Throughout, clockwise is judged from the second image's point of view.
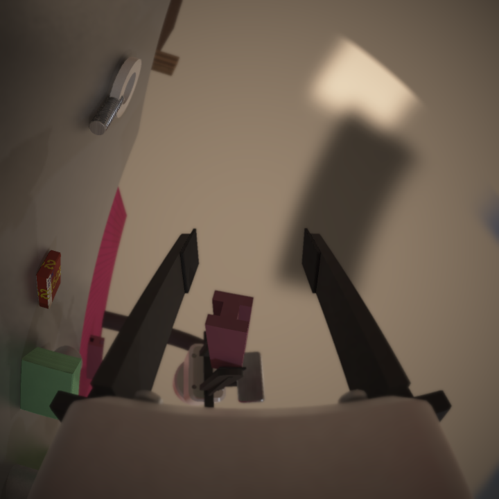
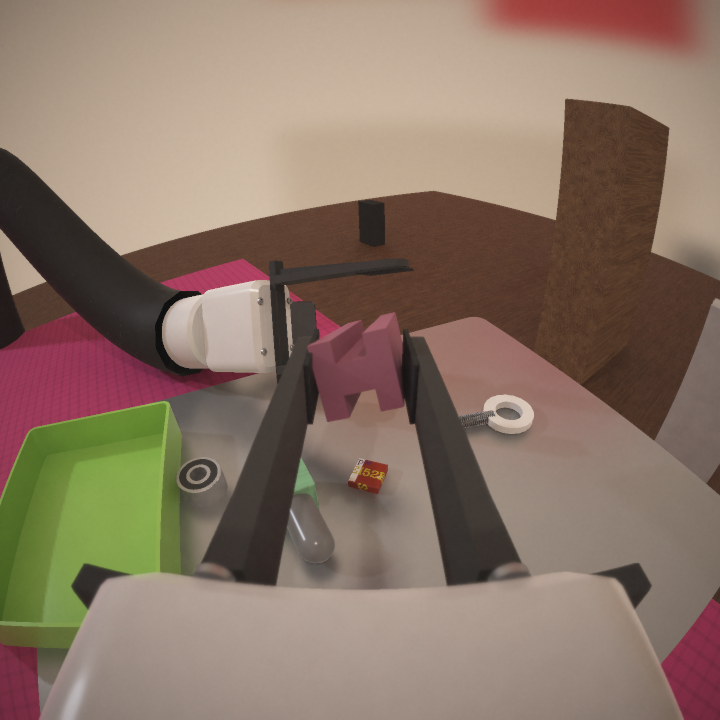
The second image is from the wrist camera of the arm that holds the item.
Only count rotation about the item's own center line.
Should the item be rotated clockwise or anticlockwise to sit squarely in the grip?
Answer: clockwise
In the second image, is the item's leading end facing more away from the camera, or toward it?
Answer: away
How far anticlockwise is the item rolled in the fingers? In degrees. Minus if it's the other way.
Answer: 13.6
